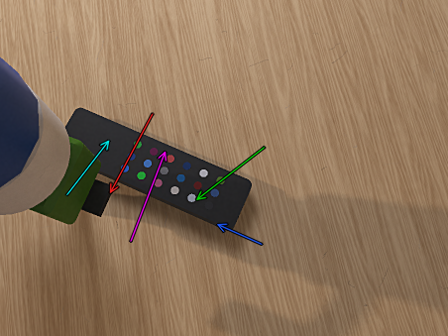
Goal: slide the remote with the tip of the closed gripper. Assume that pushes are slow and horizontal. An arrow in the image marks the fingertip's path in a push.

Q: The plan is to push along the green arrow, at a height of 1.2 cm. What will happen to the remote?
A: It slides, and turns clockwise by about 25° (seen from above).

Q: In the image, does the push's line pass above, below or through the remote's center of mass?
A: Below it

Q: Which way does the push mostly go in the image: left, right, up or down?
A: left
